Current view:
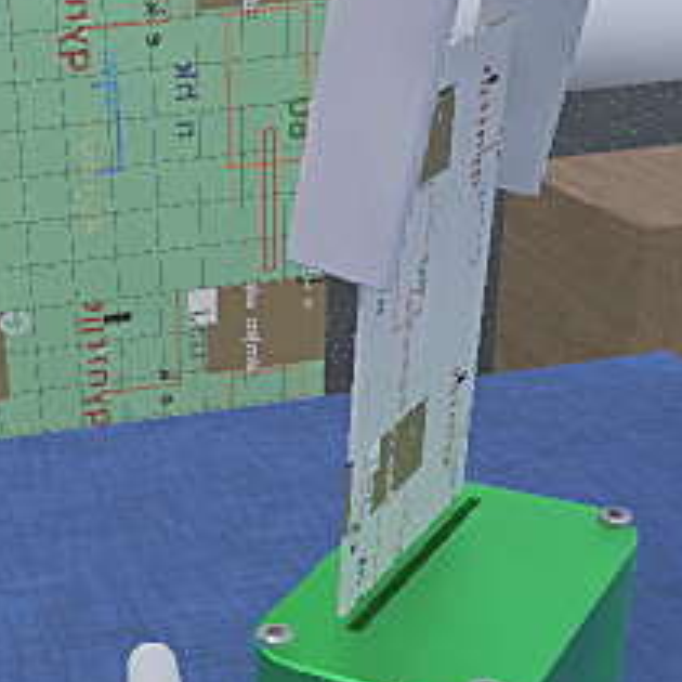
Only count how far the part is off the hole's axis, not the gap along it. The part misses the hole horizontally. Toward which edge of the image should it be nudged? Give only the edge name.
right

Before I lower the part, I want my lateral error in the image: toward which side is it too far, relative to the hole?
The left.

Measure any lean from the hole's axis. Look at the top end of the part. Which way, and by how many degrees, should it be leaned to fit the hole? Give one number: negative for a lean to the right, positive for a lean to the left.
+2.0°

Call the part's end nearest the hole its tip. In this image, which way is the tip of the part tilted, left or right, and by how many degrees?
Left, 2.0 degrees
